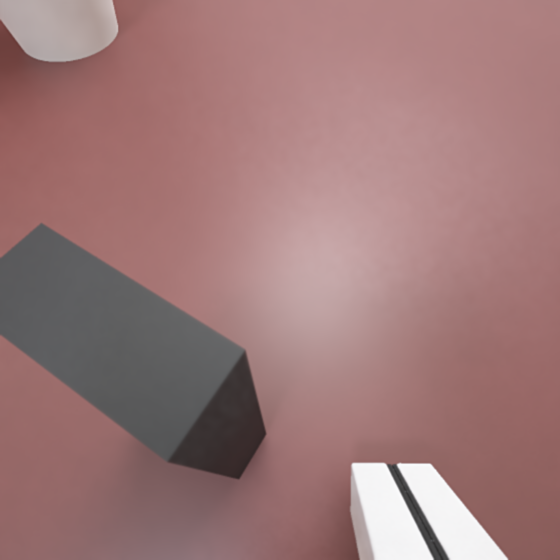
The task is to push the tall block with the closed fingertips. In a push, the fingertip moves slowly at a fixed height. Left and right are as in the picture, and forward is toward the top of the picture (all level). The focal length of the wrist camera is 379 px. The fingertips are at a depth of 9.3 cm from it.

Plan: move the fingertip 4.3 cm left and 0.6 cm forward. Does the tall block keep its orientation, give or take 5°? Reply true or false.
false
